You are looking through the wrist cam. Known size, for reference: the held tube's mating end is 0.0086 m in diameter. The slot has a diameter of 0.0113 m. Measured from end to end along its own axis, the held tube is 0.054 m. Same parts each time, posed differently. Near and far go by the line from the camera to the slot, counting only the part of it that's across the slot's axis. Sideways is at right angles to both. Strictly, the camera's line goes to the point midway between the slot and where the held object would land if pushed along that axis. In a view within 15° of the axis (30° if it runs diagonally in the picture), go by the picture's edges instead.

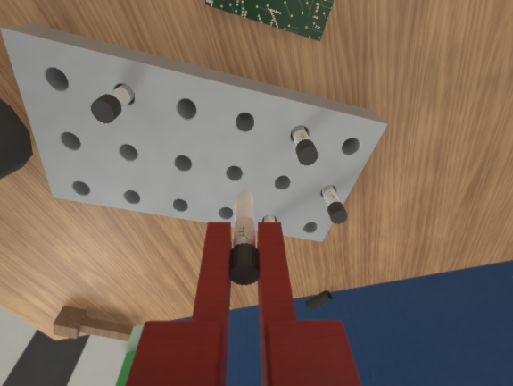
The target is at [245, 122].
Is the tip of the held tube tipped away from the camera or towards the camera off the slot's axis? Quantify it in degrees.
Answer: 0 degrees
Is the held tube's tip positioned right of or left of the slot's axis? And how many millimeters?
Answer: Left, 0.1 mm
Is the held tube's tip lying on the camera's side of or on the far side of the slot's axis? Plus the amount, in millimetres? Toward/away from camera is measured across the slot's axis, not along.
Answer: Far side, 14.4 mm
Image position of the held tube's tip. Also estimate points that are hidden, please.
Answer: [244, 190]
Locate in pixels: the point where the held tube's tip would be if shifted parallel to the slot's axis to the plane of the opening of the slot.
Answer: [244, 145]
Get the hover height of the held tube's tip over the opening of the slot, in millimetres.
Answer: 53.3 mm

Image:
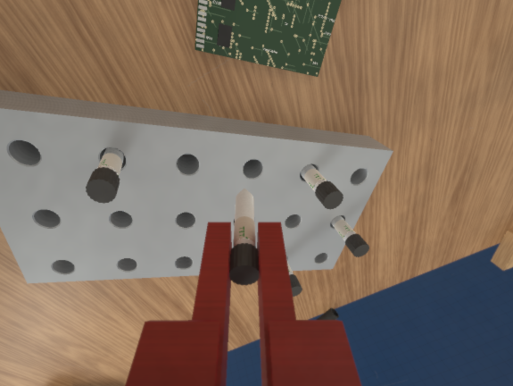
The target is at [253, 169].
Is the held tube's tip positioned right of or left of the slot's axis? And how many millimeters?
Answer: Left, 8.7 mm
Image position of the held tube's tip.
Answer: [244, 190]
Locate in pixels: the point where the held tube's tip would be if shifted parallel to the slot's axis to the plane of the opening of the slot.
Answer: [236, 172]
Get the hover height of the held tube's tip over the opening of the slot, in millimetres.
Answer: 19.5 mm
